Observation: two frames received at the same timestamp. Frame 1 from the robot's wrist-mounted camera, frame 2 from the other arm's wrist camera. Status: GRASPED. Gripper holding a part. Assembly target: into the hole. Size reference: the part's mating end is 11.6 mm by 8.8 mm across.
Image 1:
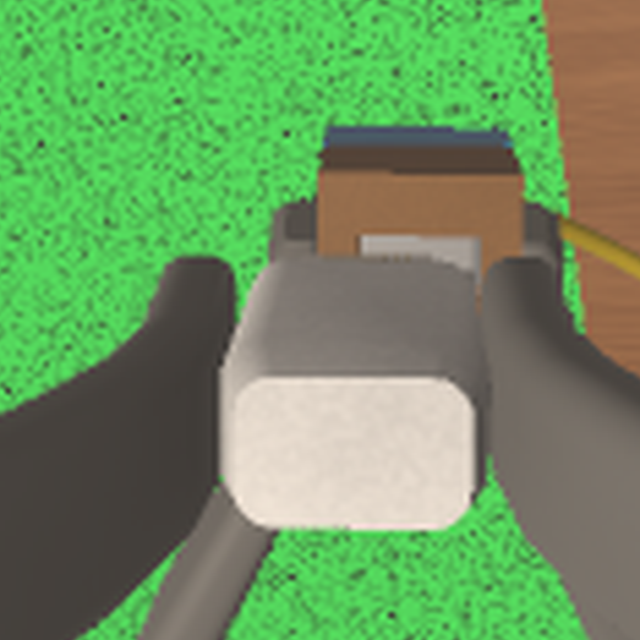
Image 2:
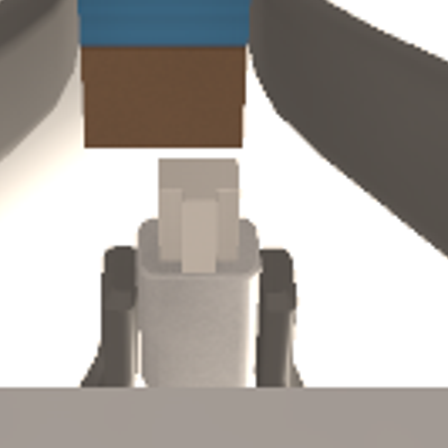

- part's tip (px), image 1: (367, 290)
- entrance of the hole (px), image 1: (419, 271)
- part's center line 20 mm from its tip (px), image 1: (362, 346)
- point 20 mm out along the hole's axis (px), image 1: (423, 325)
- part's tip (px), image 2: (198, 173)
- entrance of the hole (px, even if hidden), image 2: (163, 98)
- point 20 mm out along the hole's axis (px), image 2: (163, 205)
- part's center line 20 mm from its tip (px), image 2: (197, 267)
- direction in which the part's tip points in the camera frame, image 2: [-0.01, -0.83, -0.56]
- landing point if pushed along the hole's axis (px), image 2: (200, 89)
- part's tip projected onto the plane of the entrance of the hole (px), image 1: (368, 250)
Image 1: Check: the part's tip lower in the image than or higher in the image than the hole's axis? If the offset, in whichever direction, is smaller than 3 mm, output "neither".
neither
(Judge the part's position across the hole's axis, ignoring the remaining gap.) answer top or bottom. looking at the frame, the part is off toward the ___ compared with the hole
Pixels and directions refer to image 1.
top
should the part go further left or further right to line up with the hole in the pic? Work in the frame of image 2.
further left
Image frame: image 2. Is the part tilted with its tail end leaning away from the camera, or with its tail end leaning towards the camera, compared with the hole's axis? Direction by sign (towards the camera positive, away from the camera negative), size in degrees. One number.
-1
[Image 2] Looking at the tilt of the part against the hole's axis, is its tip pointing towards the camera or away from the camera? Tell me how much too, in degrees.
1° towards
